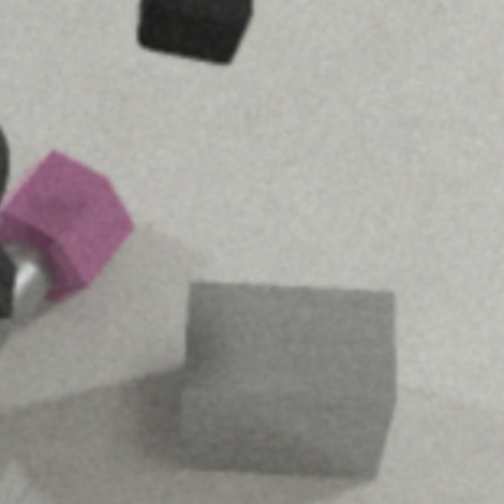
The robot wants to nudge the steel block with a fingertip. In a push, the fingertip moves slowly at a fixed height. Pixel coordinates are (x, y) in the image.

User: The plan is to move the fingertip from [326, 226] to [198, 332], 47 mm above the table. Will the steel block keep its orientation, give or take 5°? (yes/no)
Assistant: no
